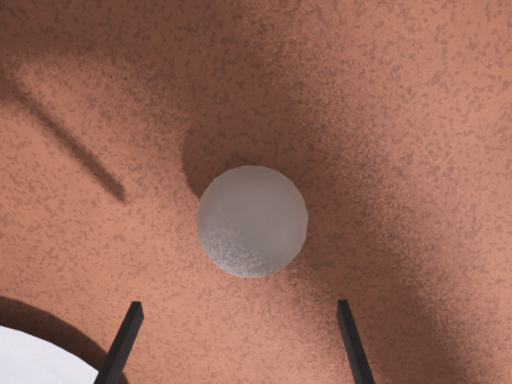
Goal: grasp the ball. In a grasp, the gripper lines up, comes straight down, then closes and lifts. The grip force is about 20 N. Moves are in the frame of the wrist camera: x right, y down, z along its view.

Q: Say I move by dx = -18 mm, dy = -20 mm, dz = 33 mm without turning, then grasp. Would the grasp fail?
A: Yes

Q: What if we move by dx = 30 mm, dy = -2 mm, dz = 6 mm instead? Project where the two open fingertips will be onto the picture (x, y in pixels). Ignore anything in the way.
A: [214, 300] and [401, 298]

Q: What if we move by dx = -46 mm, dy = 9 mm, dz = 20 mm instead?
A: [62, 313] and [232, 311]

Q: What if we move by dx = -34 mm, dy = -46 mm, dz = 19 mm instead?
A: [85, 202] and [256, 200]

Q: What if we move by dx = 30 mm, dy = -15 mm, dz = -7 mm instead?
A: [209, 280] and [414, 278]

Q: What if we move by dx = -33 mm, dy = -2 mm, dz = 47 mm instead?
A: [113, 277] and [259, 275]

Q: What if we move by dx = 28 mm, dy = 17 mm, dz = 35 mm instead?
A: [216, 318] and [374, 316]

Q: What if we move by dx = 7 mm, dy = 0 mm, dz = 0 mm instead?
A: [159, 309] and [353, 307]
